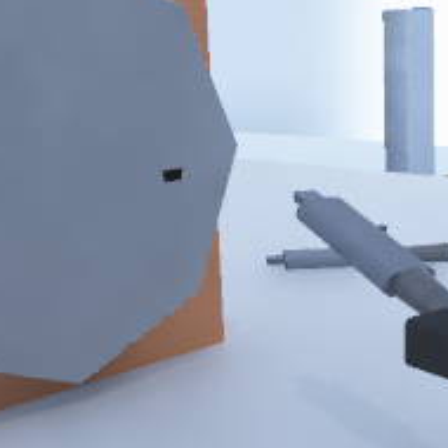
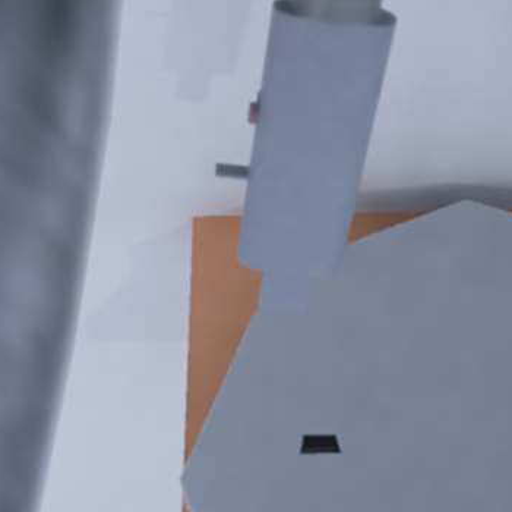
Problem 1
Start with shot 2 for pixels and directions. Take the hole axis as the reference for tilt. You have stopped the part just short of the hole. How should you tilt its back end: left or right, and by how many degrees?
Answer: Left, 6°
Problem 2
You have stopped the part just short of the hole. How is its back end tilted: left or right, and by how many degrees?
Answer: Right, 6°
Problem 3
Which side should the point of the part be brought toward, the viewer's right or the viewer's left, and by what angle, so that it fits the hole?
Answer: The viewer's right, 6°
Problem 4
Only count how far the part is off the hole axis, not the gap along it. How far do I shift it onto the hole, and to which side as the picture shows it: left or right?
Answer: 6 mm to the right
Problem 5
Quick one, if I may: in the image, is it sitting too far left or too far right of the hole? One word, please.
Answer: left
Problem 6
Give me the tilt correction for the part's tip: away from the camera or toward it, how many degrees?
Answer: Away from the camera, 20°
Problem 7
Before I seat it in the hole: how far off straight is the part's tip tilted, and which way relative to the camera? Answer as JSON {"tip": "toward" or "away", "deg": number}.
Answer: {"tip": "toward", "deg": 20}
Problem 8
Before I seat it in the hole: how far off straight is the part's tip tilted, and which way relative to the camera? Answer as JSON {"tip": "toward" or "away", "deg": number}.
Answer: {"tip": "toward", "deg": 20}
